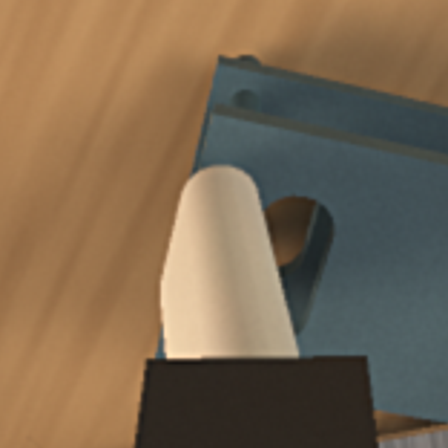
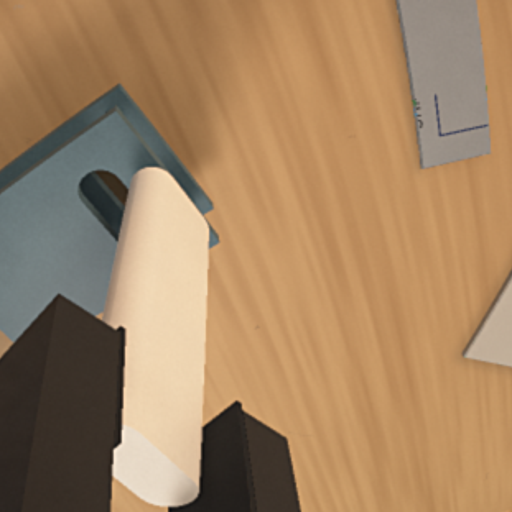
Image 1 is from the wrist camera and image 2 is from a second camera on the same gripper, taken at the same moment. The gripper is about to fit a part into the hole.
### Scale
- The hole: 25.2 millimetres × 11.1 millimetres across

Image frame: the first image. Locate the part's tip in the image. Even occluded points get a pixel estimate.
(208, 245)
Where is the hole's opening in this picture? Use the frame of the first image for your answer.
(283, 272)
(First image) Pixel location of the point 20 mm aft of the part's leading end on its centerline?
(222, 328)
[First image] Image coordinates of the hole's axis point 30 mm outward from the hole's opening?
(287, 401)
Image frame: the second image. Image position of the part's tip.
(170, 208)
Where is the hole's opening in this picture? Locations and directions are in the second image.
(118, 211)
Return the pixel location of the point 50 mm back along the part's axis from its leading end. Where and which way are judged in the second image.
(152, 362)
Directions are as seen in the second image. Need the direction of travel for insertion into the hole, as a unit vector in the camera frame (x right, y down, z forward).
[0.00, -0.63, 0.78]
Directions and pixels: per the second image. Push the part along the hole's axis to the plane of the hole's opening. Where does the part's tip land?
(169, 199)
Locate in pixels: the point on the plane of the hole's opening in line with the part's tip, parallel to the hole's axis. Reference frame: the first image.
(209, 228)
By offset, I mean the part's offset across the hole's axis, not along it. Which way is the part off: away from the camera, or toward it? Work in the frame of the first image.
toward
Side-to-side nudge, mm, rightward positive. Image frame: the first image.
11 mm
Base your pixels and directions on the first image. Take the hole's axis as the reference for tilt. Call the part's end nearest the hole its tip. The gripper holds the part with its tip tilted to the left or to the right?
The tip is tilted to the left.
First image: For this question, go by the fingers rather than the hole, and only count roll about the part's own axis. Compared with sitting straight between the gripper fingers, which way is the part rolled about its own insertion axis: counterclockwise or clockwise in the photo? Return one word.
clockwise
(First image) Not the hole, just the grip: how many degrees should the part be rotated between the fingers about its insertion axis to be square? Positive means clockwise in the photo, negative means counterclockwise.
-15°
